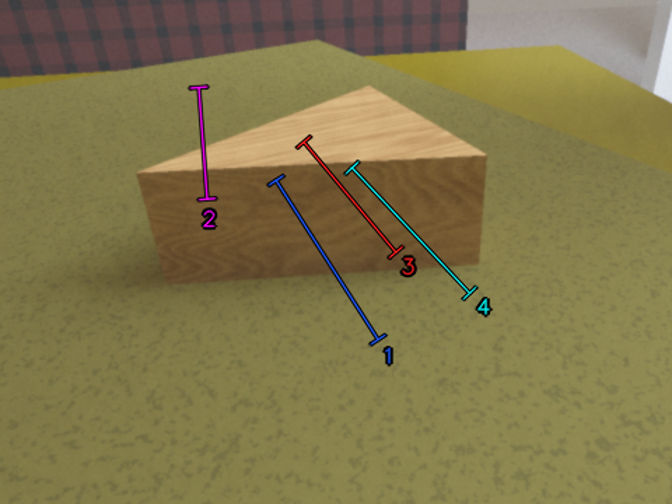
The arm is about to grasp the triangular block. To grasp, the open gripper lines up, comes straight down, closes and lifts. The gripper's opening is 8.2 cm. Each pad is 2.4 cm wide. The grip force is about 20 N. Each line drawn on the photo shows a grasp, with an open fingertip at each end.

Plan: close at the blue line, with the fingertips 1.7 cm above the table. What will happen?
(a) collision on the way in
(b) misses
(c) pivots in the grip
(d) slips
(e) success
a
